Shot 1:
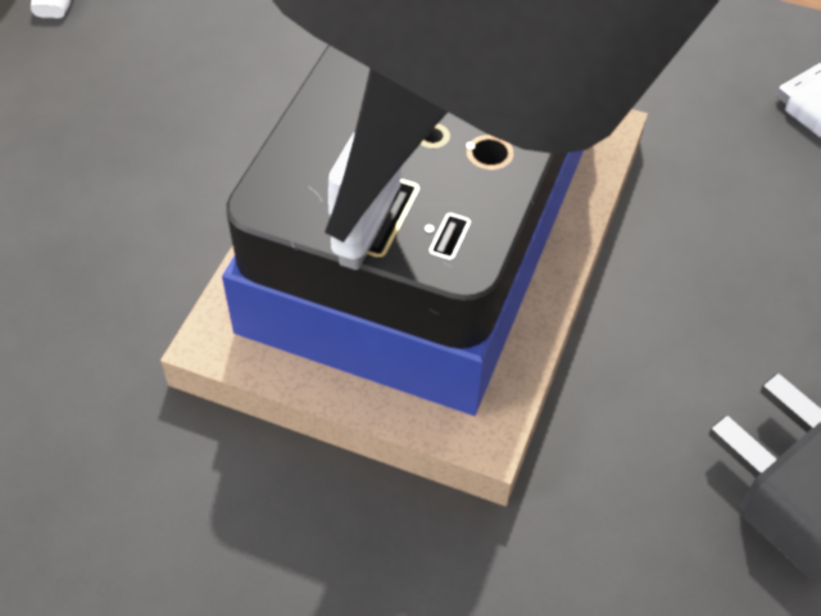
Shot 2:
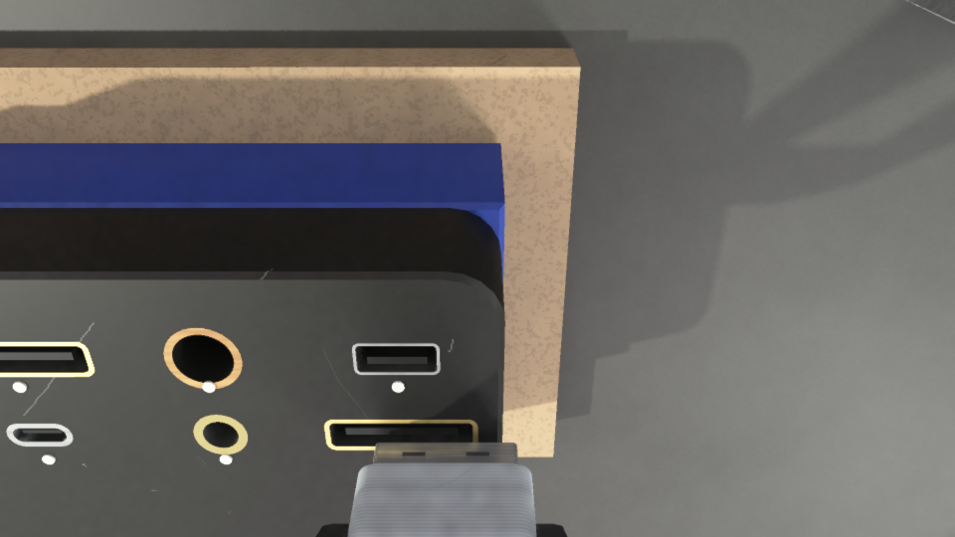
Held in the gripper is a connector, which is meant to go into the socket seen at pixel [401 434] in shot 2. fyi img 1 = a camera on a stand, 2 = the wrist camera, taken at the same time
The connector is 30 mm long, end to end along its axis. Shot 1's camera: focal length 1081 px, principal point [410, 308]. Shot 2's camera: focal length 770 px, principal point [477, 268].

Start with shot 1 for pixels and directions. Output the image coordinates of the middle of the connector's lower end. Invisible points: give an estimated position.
[367, 232]
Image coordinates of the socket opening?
[389, 217]
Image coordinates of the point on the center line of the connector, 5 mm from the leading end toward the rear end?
[367, 219]
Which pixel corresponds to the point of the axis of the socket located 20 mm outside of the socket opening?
[389, 161]
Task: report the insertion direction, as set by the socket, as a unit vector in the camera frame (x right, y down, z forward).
[-0.02, 0.58, 0.81]
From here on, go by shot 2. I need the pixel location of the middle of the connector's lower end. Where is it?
[446, 452]
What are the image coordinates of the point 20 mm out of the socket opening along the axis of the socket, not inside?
[390, 530]
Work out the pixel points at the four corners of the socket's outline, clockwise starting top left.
[328, 422], [473, 422], [473, 446], [331, 446]
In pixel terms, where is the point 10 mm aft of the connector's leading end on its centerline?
[444, 497]
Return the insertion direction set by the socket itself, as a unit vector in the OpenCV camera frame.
[0.00, -0.52, 0.85]
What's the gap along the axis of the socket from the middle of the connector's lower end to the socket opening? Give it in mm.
1.3 mm
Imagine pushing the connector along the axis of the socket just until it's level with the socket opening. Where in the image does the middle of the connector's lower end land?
[446, 446]
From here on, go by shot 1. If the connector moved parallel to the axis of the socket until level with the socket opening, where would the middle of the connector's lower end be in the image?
[367, 235]
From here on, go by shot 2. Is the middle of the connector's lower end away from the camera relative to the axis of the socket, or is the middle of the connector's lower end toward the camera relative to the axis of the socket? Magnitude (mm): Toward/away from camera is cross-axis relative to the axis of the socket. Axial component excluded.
2.1 mm away
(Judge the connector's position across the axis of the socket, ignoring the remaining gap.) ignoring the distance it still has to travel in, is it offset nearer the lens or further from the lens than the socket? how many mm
further from the lens, 2.1 mm
